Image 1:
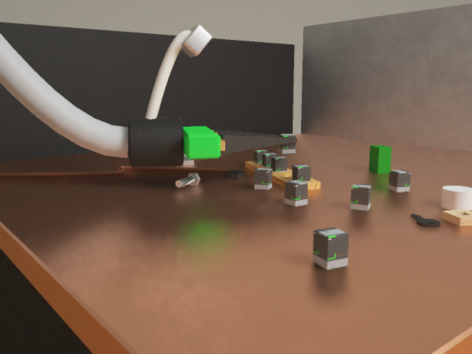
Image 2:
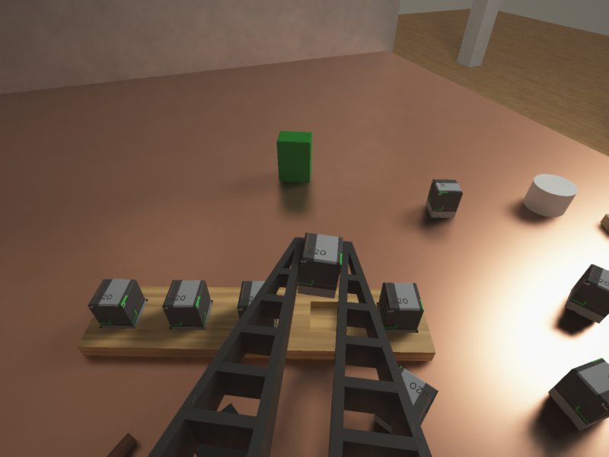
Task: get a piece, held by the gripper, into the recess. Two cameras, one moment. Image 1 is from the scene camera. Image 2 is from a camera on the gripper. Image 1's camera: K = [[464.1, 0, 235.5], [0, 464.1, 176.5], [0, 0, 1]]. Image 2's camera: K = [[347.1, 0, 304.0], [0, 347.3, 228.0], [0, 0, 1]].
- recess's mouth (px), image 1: x=289, y=175
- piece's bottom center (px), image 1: x=286, y=152
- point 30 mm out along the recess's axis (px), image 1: x=289, y=154
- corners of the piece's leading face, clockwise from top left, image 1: x=279, y=151, x=290, y=151, x=294, y=153, x=282, y=154
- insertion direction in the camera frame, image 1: [0.00, 0.98, 0.19]
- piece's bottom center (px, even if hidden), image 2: x=317, y=282
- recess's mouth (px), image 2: x=328, y=315
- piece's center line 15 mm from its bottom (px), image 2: x=320, y=262
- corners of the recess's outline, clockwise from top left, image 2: x=310, y=301, x=344, y=301, x=347, y=331, x=310, y=331
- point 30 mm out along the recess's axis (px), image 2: x=330, y=281
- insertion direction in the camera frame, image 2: [0.00, 0.75, 0.66]
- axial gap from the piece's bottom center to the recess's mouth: 31 mm
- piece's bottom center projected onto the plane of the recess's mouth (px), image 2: x=316, y=318
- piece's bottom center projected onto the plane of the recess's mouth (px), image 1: x=286, y=174
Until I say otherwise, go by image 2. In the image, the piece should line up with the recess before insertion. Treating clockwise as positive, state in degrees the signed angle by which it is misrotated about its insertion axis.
+6°
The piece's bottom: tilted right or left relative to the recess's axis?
left
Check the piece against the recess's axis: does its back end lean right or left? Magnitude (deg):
right, 4°
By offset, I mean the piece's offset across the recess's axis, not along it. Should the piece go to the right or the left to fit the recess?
It should go to the right.
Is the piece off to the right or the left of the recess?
It's off to the left.
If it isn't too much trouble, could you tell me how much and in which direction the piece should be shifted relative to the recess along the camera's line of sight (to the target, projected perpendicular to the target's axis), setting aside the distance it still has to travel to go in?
2 mm away from the camera
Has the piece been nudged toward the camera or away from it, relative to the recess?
Toward it
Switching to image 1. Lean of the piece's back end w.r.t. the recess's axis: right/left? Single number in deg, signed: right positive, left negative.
2
